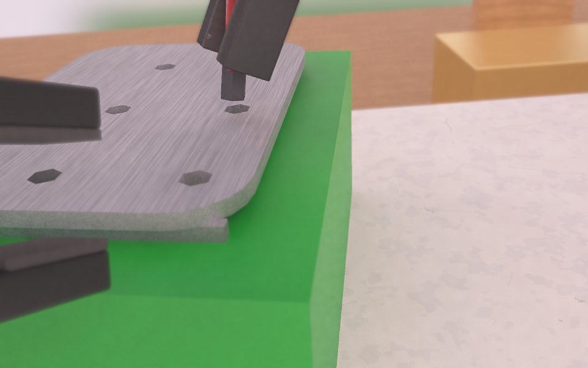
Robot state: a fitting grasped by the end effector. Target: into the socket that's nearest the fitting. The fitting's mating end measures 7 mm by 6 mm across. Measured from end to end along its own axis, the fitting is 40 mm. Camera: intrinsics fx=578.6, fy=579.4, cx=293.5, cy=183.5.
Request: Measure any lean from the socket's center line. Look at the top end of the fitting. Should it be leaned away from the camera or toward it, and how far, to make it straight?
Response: Toward the camera, 8 degrees
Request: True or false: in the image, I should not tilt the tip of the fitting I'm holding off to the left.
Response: True
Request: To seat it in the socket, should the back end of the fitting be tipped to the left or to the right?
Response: left
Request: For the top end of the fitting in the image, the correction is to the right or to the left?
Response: left
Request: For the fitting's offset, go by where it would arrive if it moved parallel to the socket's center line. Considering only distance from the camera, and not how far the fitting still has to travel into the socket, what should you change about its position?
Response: Move it farther from the camera
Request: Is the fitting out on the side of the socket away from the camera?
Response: No
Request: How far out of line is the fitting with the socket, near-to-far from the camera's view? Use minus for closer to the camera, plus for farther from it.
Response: -1.6 mm
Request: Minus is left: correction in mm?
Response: 0.8 mm
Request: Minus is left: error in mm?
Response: -0.8 mm
